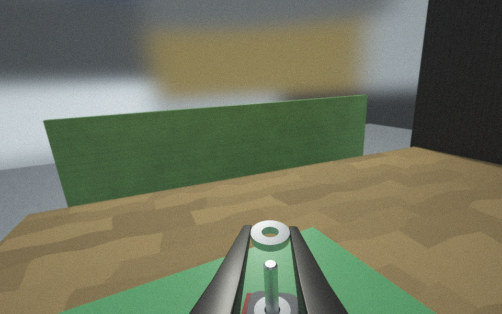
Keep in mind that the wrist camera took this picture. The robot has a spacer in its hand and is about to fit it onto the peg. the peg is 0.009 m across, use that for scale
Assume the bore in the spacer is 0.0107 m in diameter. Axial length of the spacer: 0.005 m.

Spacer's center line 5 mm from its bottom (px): [270, 232]
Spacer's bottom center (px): [270, 238]
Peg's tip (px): [270, 263]
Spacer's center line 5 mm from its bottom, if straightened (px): [269, 231]
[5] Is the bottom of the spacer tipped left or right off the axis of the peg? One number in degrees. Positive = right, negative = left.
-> -1
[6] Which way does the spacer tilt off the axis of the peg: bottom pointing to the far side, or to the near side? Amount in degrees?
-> 5 degrees to the far side
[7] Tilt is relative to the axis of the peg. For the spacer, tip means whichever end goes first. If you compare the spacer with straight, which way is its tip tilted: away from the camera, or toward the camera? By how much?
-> Away from the camera, 5 degrees
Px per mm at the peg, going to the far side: 1.1
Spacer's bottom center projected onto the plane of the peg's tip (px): [271, 258]
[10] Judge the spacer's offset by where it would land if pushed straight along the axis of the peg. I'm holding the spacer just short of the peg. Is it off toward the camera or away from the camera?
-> It's off away from the camera.
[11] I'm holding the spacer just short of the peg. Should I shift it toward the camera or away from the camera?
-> I should shift it toward the camera.
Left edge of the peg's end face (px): [265, 263]
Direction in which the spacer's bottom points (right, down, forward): [0.04, 0.93, 0.38]
